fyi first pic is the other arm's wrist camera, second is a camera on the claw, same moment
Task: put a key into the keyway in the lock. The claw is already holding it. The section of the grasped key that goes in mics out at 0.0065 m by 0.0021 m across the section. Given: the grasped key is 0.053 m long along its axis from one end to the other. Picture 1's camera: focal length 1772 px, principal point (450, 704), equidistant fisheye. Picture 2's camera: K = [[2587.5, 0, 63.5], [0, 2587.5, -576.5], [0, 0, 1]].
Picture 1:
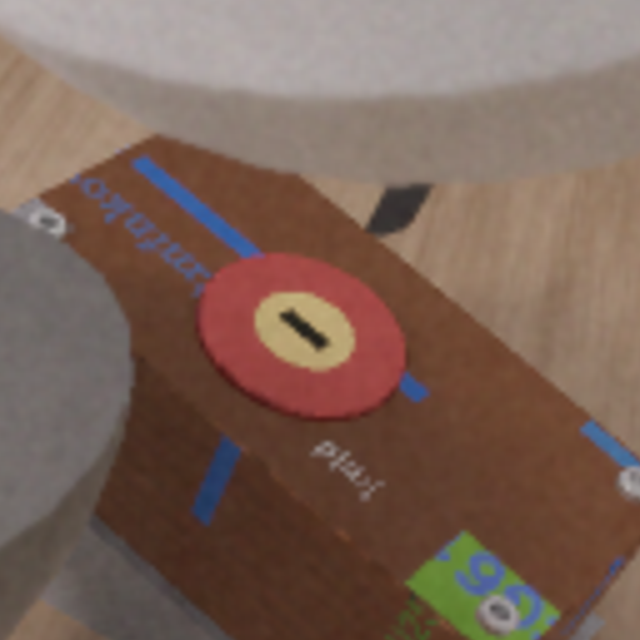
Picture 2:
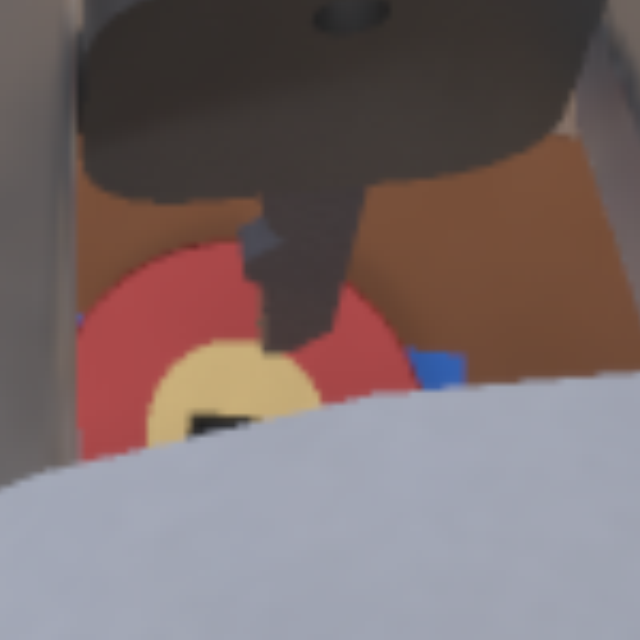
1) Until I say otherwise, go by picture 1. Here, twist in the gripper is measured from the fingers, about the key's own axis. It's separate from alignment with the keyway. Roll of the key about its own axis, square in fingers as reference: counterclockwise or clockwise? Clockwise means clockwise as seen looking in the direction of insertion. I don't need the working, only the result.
counterclockwise

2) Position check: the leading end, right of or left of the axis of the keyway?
right

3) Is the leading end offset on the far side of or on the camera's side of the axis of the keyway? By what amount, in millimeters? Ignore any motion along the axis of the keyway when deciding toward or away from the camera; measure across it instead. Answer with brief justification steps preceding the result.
Leading end at (374, 230), keyway at (304, 329)
Gap along the axis ≈ 16.6 mm
Pushed straight in, it lands at (329, 323)
Its miss has a component of 15.8 px away from the camera
Scale that way ≈ 5.6 px/mm
Offset = 15.8 / 5.6 = 2.8 mm
So: 2.8 mm to the far side

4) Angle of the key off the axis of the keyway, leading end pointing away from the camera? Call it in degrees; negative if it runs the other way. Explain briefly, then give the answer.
If it were straight, the key would be seen about 50° from end-on
It's seen about 60° from end-on
Its tail end leans 60 - 50 = 10° away from the camera, so its leading end points towards the camera
So: -10
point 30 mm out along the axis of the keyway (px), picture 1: (388, 151)
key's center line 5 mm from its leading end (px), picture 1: (393, 197)
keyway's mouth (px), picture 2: (238, 435)
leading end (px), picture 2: (274, 337)
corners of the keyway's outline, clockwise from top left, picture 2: (188, 411), (289, 421), (287, 460), (185, 450)
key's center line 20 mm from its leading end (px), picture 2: (300, 210)
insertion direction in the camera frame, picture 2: [0.00, 0.50, 0.87]
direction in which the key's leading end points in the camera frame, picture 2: [-0.01, 0.64, 0.77]
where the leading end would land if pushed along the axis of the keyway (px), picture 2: (257, 384)
